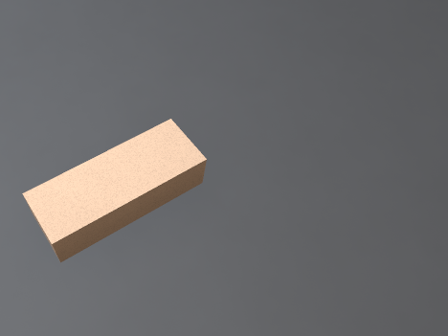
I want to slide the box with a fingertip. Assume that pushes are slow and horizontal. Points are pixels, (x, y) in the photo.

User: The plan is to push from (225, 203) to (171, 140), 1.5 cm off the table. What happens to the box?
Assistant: It slides, and turns counterclockwise by about 35° (seen from above).
